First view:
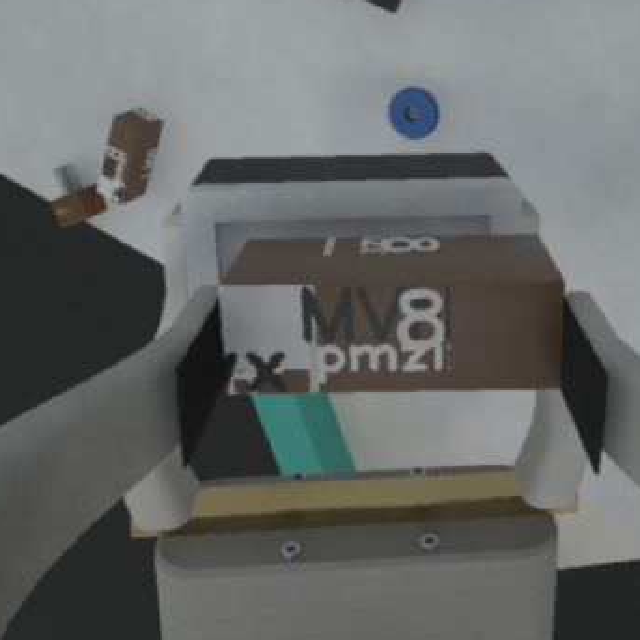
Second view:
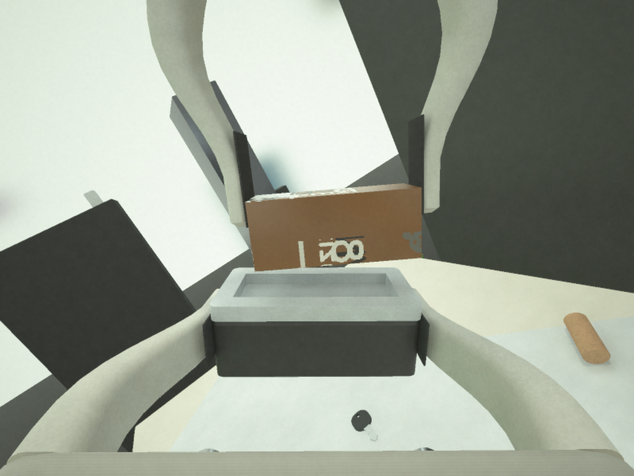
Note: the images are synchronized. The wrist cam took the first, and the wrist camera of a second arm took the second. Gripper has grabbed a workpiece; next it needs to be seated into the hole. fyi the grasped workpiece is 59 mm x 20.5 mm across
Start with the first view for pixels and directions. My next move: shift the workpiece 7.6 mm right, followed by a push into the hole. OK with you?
No. That move goes the wrong way. Swing the workpiece's tail end 4.3° right and 2.5° away from the camera, pivoting on its leading end. Move the workpiece 7.6 mm left. Then push it straight in.

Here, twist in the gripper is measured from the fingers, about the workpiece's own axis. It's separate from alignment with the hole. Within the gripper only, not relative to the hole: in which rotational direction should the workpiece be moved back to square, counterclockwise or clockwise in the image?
Clockwise

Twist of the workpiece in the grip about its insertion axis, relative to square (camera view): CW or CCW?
CCW
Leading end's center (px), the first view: (393, 283)
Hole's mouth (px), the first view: (355, 264)
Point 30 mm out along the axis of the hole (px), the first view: (358, 329)
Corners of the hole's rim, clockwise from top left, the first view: (214, 221), (491, 214), (487, 303), (221, 312)
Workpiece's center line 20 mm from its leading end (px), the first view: (392, 326)
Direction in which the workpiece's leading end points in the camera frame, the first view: [0.00, -0.25, 0.97]
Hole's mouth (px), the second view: (316, 284)
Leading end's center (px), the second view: (335, 256)
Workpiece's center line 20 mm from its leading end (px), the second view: (332, 204)
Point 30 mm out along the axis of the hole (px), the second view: (315, 209)
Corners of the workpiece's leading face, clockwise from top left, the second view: (263, 254), (404, 243), (421, 258), (254, 271)
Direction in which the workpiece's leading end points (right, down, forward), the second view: [0.08, 0.97, 0.24]
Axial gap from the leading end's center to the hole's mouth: 11.5 mm
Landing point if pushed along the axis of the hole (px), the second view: (335, 283)
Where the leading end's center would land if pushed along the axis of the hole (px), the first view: (389, 261)

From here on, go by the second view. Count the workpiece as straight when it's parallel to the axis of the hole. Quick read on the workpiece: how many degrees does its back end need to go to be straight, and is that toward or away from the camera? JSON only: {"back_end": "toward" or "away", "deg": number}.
{"back_end": "toward", "deg": 1.9}

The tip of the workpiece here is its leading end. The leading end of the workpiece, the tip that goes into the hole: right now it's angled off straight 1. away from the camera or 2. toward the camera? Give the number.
2
